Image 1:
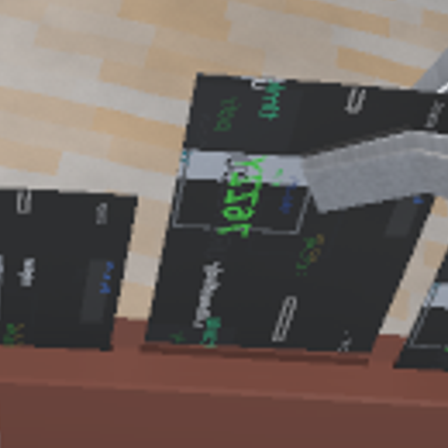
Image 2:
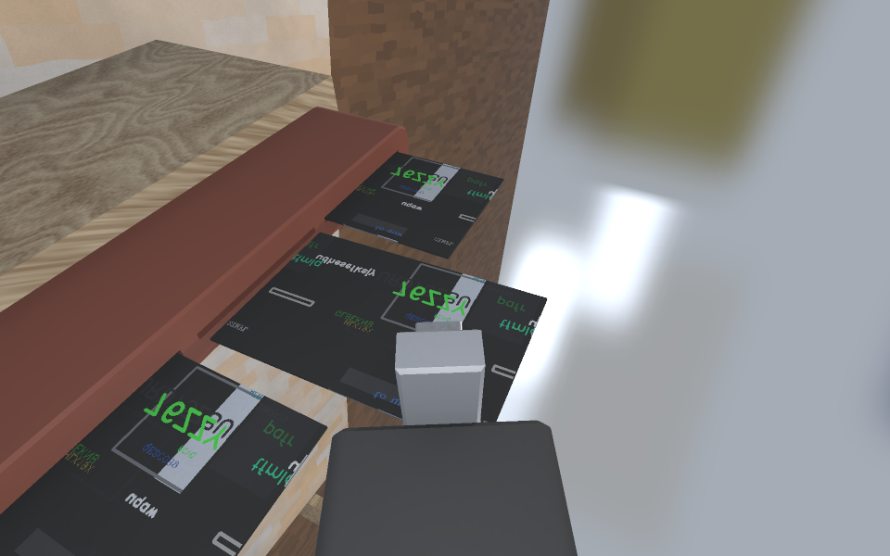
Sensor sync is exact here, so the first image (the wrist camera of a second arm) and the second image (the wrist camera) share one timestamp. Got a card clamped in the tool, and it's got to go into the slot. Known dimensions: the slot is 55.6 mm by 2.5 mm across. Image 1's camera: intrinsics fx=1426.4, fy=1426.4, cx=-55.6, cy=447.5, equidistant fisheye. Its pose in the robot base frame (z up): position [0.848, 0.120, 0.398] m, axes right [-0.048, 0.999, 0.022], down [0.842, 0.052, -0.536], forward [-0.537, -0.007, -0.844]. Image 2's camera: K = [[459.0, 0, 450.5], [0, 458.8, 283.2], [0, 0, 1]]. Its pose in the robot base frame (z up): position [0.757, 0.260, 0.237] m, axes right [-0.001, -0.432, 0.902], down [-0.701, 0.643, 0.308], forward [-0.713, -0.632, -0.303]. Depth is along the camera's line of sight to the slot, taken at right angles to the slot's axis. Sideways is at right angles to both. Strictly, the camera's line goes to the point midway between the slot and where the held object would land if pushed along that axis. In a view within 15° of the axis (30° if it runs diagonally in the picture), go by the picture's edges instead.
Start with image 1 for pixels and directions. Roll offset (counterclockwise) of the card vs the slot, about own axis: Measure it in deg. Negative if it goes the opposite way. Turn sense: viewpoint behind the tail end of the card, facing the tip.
0
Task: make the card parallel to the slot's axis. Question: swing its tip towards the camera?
yes
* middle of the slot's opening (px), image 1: (255, 355)
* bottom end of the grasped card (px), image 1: (258, 347)
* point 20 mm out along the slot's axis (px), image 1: (273, 302)
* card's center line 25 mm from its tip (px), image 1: (279, 282)
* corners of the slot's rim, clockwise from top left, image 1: (138, 344), (367, 358), (369, 366), (139, 352)
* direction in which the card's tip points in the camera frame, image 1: [0.00, 0.51, 0.86]
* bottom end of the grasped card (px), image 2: (270, 280)
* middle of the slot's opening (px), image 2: (263, 277)
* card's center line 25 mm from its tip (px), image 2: (333, 301)
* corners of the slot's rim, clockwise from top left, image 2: (196, 334), (314, 226), (315, 232), (199, 339)
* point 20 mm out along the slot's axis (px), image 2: (312, 296)
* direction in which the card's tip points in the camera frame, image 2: [-0.91, -0.27, 0.31]
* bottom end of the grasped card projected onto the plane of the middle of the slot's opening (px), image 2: (263, 277)
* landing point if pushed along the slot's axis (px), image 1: (255, 355)
